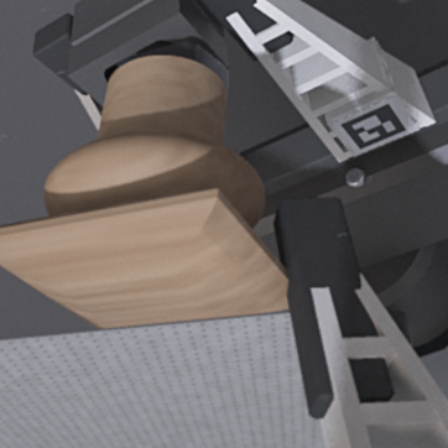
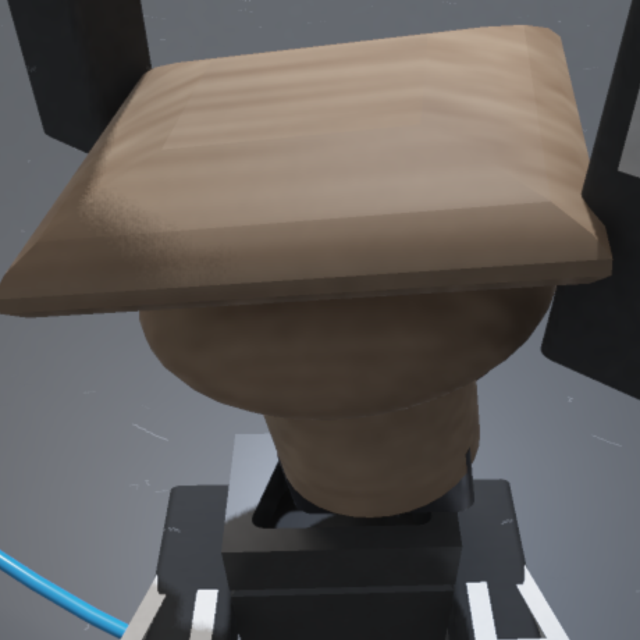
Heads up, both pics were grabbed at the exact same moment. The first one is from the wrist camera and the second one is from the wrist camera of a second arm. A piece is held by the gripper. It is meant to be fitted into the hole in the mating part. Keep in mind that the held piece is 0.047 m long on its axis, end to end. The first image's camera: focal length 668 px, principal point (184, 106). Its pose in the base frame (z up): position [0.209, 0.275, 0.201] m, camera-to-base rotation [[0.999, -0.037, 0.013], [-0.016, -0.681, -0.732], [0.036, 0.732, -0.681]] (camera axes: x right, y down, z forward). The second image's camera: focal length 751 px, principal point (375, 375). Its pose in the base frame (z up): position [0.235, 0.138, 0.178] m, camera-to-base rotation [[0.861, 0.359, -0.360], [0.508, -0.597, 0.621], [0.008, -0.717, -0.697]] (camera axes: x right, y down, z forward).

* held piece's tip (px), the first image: (170, 66)
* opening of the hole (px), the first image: (148, 72)
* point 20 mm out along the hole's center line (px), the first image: (149, 150)
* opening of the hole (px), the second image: (341, 486)
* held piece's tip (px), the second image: (387, 475)
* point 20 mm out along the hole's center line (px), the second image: (340, 364)
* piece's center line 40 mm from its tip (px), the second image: (321, 173)
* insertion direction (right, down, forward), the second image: [-0.02, 0.72, 0.70]
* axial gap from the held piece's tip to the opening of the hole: 0.18 cm
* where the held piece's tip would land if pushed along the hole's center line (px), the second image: (386, 485)
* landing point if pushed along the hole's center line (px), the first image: (170, 59)
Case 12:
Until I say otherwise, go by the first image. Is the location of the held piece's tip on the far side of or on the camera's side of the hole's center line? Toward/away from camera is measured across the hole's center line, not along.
camera's side
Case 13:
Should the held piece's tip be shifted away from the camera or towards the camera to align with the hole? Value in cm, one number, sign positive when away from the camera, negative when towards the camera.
0.31
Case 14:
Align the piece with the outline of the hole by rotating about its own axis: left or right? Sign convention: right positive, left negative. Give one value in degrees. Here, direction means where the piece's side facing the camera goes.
-7
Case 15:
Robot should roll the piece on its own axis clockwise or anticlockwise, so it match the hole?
anticlockwise
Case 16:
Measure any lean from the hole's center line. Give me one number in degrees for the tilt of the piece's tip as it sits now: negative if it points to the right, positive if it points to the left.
-8°
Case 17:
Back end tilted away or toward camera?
away
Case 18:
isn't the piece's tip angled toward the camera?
yes
